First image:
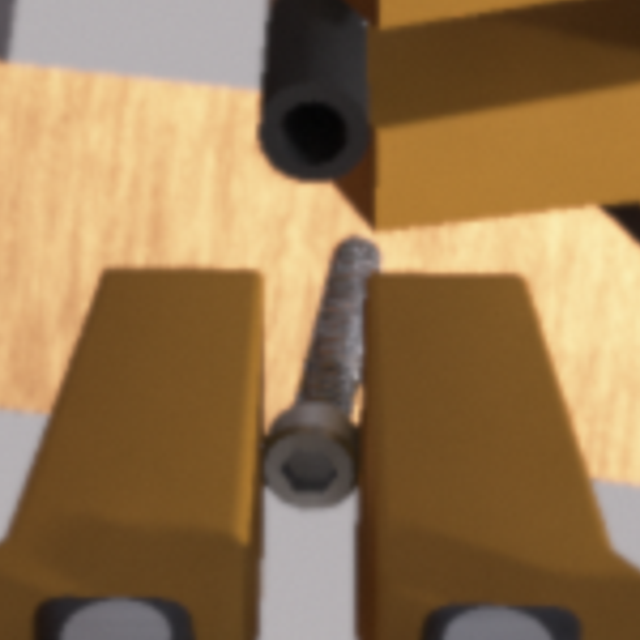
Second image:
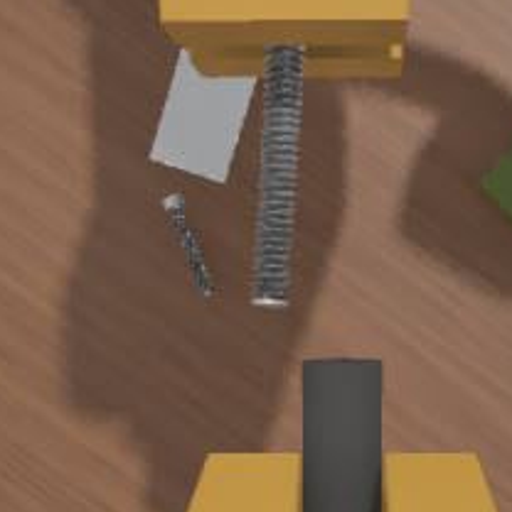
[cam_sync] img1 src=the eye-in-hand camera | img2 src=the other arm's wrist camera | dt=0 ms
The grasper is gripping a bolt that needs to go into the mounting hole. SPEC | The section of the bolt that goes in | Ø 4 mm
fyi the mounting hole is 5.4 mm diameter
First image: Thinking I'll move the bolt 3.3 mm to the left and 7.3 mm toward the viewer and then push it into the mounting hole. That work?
No. Tilt the bolt's back end 6.2° to the right and 4.1° away from the viewer, pivoting on its leading end. Then make that move, and guide it straight in.
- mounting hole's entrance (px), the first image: (312, 133)
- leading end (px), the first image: (357, 257)
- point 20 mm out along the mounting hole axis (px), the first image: (309, 269)
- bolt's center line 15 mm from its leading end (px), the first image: (335, 354)
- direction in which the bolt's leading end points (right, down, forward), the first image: [0.12, -0.49, 0.86]
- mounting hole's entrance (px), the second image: (342, 360)
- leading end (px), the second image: (269, 305)
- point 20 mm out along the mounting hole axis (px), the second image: (342, 163)
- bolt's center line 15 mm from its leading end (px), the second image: (279, 154)
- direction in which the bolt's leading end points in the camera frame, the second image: [-0.07, 0.99, 0.10]
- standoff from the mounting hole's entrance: 5.8 mm
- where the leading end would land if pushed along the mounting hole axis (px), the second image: (270, 362)
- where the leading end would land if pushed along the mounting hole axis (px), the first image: (356, 220)
